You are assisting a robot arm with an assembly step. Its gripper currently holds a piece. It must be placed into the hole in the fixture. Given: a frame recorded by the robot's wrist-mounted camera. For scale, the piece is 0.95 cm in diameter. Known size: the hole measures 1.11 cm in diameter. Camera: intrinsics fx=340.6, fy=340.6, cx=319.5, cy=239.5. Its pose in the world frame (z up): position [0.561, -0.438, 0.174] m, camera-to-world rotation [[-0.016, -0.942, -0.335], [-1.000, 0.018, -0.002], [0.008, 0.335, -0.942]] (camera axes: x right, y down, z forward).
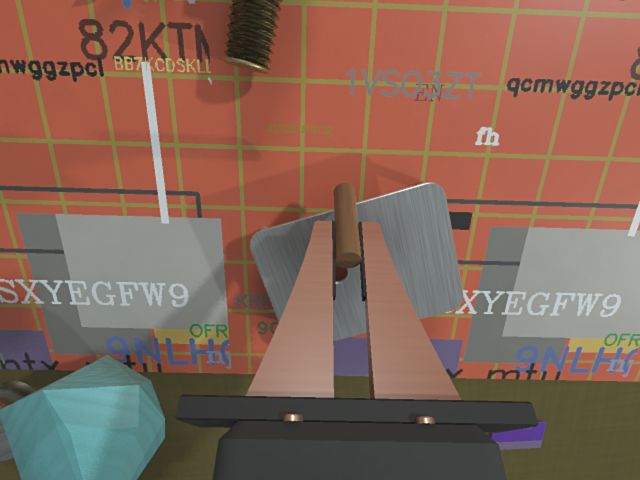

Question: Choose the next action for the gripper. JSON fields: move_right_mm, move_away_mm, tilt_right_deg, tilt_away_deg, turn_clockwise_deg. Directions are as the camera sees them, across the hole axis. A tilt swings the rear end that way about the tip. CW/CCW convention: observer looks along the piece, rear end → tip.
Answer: {"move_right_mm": -11.0, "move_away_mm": 40.9, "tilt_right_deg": 7, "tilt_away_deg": -28, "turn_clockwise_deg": 0}
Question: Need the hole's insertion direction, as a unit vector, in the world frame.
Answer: [0.00, 0.00, -1.00]
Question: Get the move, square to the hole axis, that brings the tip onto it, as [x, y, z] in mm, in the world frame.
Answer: [-42.2, 3.0, 0.0]
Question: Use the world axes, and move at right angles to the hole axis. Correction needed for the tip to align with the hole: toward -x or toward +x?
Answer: -x
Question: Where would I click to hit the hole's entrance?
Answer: (336, 273)
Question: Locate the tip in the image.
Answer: (344, 191)
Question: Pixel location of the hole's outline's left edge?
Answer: (326, 275)
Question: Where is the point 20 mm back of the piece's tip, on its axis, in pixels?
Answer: (346, 223)
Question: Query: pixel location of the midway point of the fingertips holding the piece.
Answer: (346, 224)
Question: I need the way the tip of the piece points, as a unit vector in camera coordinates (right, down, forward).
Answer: [0.01, -0.75, 0.66]
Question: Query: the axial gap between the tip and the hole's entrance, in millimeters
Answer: 5.7
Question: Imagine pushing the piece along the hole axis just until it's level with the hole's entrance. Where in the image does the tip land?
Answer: (343, 188)
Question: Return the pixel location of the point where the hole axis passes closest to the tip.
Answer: (337, 278)
